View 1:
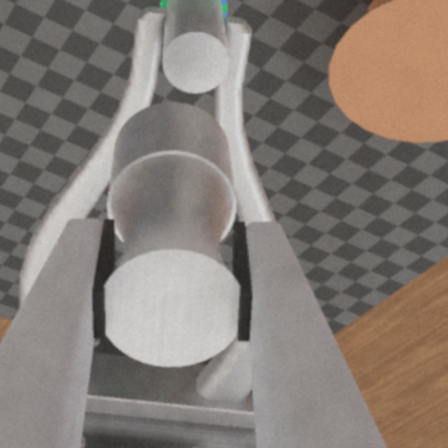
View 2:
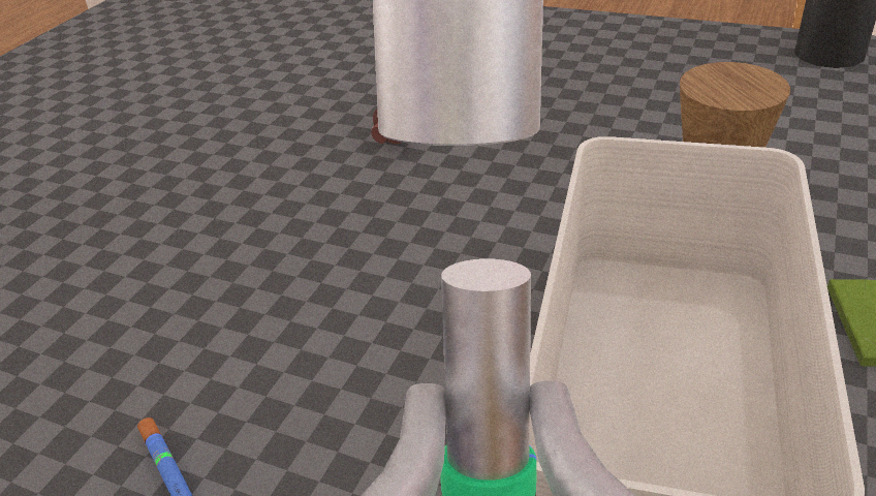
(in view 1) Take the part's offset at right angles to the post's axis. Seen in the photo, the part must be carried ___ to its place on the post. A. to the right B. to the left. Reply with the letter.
A
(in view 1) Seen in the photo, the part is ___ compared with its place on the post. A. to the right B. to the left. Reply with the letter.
B
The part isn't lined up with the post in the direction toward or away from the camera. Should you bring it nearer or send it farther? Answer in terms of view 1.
Nearer
